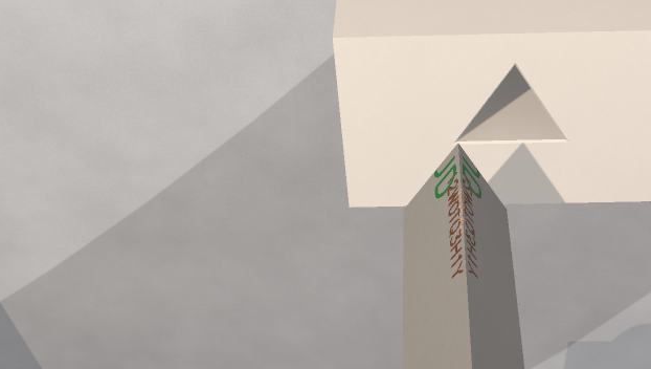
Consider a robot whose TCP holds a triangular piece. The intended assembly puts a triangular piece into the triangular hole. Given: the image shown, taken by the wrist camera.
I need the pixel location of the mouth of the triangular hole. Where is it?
(512, 117)
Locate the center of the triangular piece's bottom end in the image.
(456, 188)
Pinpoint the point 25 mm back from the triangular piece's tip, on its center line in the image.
(464, 332)
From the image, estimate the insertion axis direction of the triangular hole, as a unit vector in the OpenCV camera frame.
[0.00, -0.65, 0.76]
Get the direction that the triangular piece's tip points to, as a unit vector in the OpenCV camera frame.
[0.00, -0.65, 0.76]
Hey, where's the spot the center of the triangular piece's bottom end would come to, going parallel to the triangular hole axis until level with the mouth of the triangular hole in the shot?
(450, 84)
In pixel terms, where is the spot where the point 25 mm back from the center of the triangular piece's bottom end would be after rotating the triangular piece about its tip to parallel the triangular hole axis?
(464, 332)
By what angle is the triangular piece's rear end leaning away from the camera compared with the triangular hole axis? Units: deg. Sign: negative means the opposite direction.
0.0
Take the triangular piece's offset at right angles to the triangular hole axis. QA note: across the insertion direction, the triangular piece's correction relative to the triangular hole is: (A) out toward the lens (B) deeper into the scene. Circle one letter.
B
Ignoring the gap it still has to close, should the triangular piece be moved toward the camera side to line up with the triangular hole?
No
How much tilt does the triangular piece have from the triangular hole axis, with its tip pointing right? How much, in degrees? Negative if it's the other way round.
0.0
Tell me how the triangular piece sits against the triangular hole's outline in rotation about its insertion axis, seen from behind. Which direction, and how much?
Clockwise, 1.6 degrees
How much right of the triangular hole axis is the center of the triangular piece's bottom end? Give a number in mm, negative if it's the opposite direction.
-9.6
